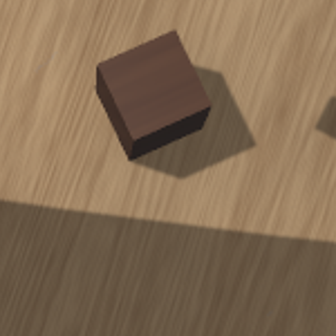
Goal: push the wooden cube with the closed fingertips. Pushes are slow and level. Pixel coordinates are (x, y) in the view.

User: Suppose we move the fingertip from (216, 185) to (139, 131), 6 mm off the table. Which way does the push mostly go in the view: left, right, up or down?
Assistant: left

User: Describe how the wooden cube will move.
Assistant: It slides, and turns clockwise by about 30° (seen from above).
